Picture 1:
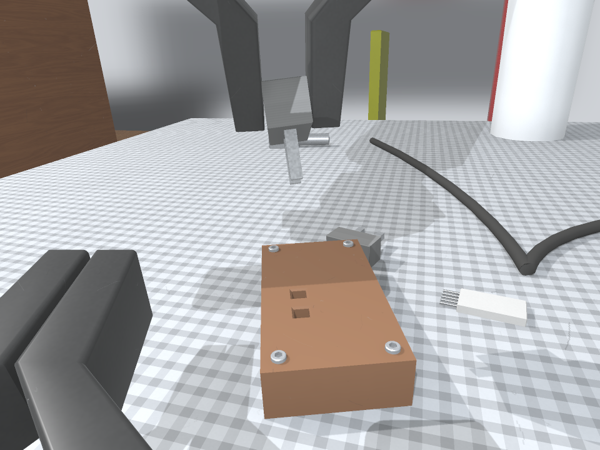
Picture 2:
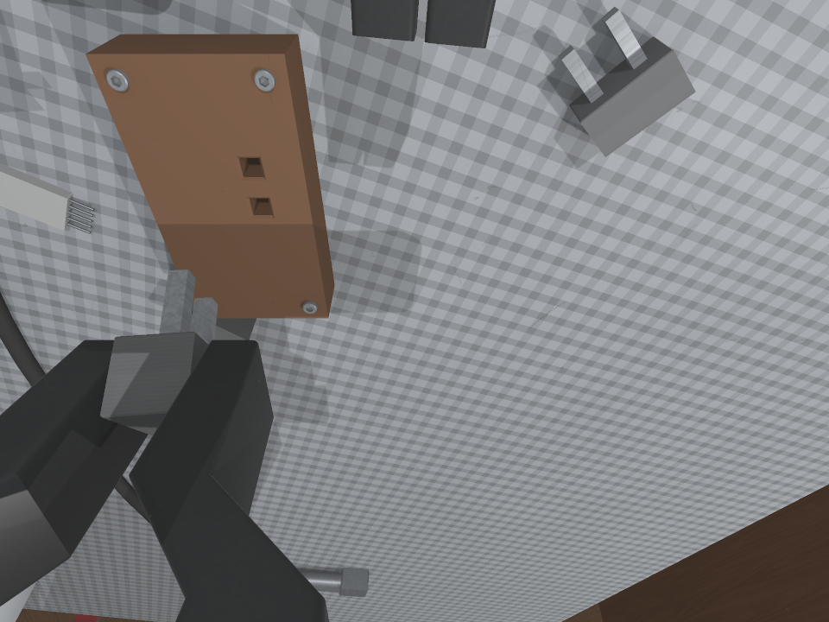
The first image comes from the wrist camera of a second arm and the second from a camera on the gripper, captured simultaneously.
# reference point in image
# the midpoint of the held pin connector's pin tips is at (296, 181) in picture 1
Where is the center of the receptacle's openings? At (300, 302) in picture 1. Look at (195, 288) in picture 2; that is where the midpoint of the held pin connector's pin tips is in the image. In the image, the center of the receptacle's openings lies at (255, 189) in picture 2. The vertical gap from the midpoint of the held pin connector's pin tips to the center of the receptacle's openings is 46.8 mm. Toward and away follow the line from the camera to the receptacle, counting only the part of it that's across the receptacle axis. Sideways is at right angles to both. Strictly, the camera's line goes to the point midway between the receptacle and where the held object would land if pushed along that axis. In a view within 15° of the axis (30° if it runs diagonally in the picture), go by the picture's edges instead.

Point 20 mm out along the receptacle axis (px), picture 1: (298, 253)
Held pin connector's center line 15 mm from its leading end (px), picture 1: (289, 133)
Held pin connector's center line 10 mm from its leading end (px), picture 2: (189, 335)
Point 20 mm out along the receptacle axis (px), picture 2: (235, 228)
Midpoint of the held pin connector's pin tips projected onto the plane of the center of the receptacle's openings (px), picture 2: (252, 178)
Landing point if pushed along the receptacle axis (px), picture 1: (301, 307)

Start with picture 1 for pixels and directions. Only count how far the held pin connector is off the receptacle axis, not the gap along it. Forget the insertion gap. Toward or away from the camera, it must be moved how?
Away from the camera

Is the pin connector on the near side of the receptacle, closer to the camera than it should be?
Yes

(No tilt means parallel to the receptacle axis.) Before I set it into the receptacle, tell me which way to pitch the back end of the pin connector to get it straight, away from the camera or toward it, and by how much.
Toward the camera by 23°

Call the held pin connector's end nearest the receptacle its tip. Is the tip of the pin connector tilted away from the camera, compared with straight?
No

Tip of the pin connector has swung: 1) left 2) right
2

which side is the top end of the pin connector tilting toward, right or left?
left
